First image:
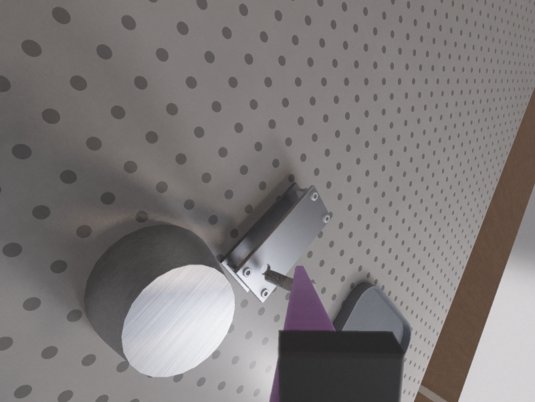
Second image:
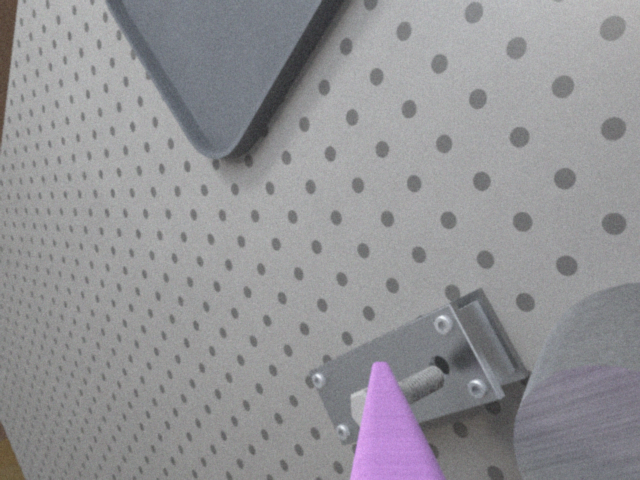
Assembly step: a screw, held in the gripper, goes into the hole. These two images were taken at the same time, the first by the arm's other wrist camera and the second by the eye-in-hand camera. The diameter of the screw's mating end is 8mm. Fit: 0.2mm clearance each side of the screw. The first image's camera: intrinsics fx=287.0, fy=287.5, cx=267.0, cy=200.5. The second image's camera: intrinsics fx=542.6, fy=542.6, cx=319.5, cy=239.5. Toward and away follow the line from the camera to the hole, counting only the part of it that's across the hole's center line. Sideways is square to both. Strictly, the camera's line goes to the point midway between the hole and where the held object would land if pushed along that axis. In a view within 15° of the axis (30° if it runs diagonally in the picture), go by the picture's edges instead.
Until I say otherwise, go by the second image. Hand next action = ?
Tilt the screw's back end 5° toward the bottom of the picture and 6° to the near side, pivoting on its tip. Shift the screw 2.2 mm toward the top of the picture and 2.6 mm to the far side. Then slide it straight in.
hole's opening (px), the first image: (265,269)
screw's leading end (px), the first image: (268,275)
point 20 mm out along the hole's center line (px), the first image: (284,280)
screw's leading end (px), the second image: (436,377)
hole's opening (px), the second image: (439,366)
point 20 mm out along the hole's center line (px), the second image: (406,388)
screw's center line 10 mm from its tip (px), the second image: (416,387)
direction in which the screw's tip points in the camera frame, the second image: [0.78, -0.17, 0.60]
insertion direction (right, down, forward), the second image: [0.68, -0.18, 0.71]
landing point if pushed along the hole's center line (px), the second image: (448,369)
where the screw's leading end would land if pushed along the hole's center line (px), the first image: (261,271)
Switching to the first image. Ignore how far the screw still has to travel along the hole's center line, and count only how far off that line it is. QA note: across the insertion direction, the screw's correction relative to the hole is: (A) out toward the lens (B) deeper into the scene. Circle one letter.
B
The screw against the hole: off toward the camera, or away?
toward the camera
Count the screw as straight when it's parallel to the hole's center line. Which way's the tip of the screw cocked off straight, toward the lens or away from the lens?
Toward
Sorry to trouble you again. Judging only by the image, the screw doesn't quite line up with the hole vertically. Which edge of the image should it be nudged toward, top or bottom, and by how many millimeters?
Top, 2.4 mm
